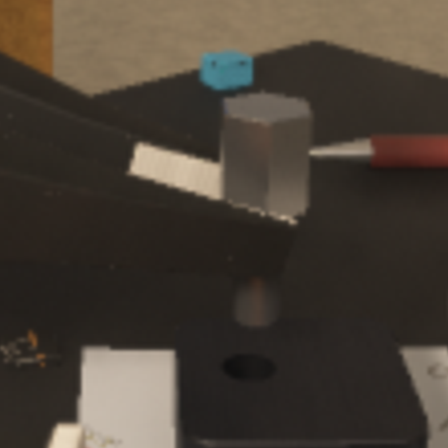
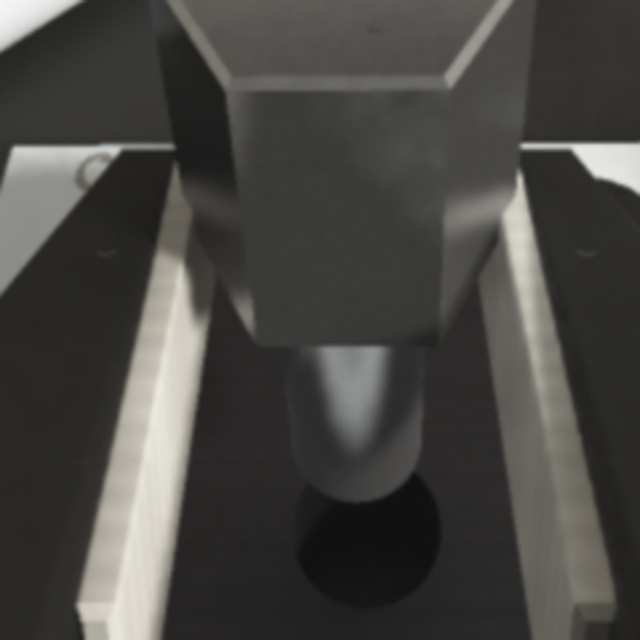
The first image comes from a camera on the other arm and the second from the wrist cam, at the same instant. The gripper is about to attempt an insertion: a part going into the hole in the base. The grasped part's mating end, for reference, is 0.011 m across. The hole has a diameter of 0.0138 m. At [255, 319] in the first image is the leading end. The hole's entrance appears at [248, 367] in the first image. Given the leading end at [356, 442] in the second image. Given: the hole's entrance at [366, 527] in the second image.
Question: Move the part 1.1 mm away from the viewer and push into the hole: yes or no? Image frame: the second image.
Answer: No. That move goes the wrong way. Shift the part 1.1 mm toward the viewer. Then push it straight in.
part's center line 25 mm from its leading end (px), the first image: [260, 226]
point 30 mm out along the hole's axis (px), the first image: [254, 259]
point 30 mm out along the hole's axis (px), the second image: [361, 345]
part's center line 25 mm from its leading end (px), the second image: [351, 268]
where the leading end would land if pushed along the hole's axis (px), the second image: [359, 515]
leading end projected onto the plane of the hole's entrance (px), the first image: [252, 366]
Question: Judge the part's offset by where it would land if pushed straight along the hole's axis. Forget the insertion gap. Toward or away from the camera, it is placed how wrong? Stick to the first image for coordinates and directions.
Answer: Too far away from the camera
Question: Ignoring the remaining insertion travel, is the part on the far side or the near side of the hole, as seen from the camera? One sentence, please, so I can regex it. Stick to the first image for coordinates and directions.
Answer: It is on the far side.
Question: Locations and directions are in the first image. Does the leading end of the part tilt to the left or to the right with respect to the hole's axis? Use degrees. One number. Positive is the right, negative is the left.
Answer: 0
